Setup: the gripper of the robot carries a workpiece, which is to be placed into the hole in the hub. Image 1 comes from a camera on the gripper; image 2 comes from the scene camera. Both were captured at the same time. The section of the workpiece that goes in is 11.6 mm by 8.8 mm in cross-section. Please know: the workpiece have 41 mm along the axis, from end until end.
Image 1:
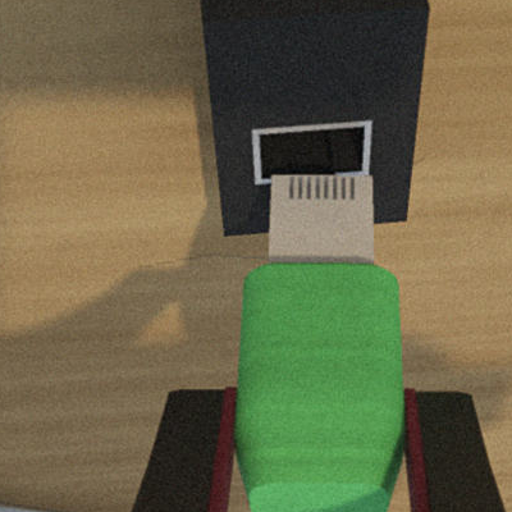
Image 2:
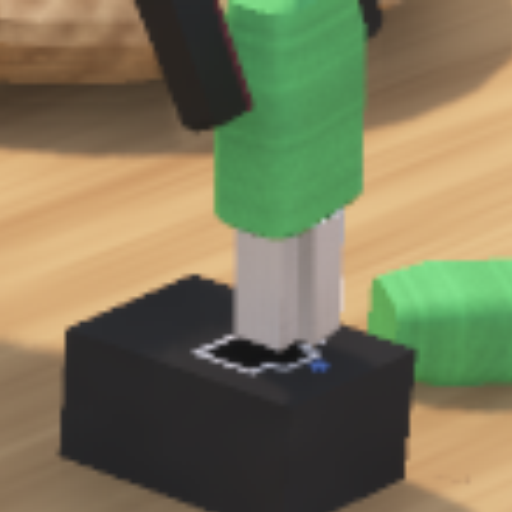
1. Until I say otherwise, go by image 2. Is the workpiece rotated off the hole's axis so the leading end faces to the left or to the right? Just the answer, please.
right
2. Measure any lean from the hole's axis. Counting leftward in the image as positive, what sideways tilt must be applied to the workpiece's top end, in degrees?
-4°
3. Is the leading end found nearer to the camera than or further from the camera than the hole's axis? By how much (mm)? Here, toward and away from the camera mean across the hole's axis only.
nearer, 1.3 mm
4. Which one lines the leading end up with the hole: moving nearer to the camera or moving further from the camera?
further
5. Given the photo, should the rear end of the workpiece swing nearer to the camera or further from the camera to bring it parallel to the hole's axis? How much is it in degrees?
further, 6 deg
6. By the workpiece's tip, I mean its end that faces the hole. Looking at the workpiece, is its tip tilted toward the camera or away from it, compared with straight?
away
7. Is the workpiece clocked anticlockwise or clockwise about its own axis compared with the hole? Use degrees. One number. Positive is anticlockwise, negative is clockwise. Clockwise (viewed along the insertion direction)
0
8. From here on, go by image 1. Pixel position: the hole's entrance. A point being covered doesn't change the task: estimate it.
(312, 153)
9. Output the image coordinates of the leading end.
(321, 193)
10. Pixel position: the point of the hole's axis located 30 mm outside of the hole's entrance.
(344, 361)
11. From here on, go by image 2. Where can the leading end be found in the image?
(288, 325)
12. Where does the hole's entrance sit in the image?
(258, 347)
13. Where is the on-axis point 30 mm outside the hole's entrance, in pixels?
(278, 95)
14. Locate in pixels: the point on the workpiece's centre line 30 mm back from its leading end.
(289, 81)
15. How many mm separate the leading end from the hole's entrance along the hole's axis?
3.4 mm
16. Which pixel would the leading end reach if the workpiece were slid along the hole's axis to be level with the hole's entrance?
(286, 353)
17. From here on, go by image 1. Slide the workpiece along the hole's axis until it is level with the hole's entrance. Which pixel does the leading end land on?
(318, 172)
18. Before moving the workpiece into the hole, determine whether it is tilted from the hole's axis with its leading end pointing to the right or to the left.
right
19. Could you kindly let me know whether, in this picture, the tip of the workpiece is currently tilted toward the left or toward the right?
The tip is tilted toward the right.
